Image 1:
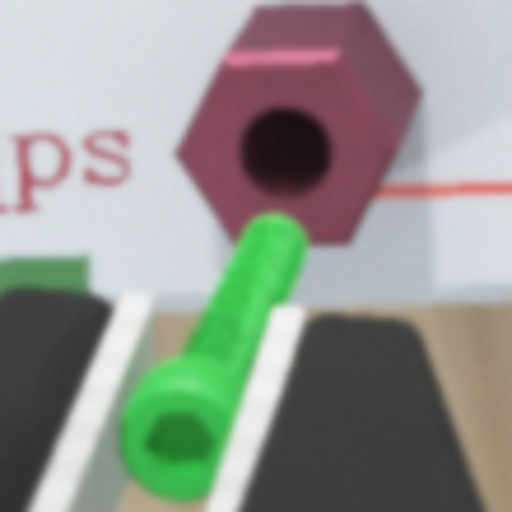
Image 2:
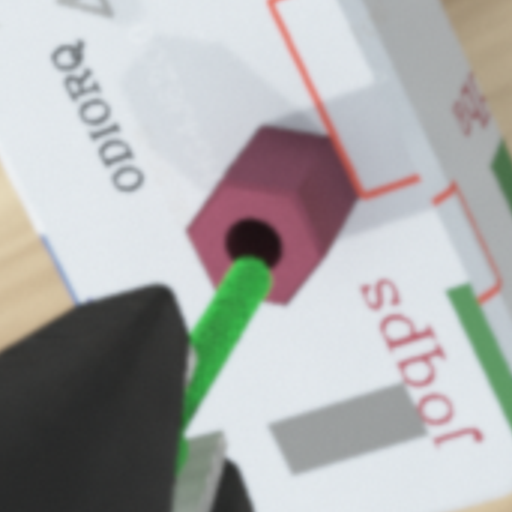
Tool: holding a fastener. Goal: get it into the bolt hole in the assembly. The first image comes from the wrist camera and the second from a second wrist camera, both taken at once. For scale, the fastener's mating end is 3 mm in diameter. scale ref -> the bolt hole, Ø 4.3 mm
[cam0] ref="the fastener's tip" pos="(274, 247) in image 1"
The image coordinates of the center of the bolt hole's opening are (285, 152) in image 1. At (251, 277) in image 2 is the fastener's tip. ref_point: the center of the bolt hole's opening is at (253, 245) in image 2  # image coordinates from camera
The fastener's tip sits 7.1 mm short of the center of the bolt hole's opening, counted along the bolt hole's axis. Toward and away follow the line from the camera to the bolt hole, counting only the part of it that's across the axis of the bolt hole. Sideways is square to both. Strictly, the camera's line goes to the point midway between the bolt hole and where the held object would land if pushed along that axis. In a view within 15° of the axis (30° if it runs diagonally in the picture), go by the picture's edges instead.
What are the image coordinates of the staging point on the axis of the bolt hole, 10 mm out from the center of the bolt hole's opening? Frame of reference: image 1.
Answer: (252, 216)
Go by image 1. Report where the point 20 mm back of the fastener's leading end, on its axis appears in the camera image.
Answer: (197, 407)
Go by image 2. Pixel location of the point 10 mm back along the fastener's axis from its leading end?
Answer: (206, 350)
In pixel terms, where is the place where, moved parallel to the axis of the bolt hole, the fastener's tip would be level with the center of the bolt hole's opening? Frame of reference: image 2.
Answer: (279, 231)
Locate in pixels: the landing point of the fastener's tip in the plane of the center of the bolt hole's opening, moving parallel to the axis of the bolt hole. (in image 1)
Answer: (297, 200)
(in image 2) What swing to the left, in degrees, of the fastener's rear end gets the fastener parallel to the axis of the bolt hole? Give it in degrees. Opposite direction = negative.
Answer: 0
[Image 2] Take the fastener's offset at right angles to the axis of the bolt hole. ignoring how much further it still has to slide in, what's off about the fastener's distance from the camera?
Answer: it's too close
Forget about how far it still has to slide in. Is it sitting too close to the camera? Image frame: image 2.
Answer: Yes
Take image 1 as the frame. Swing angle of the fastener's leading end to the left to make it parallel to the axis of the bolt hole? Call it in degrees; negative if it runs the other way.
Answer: 0
